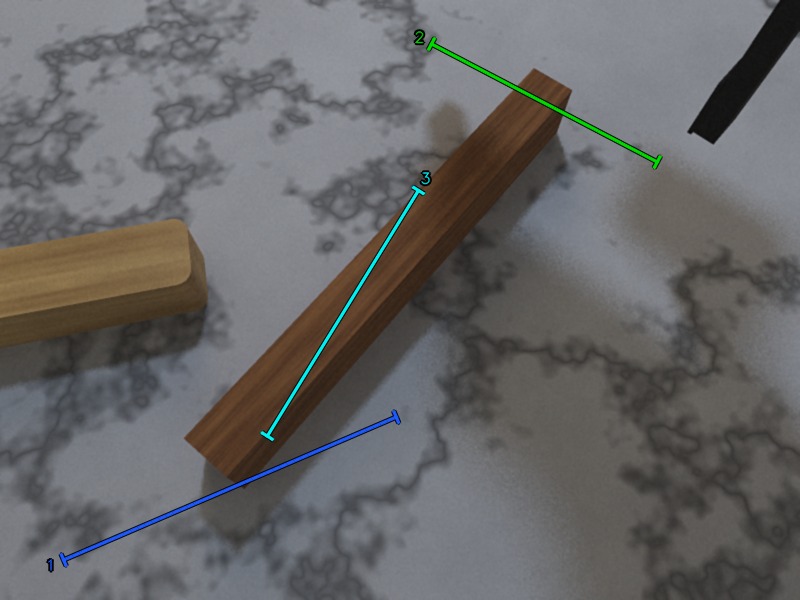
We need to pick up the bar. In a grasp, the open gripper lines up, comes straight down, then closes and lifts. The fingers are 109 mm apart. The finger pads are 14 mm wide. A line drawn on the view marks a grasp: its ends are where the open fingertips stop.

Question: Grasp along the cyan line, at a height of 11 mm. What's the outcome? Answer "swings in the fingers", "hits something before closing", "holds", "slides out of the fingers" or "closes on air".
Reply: hits something before closing
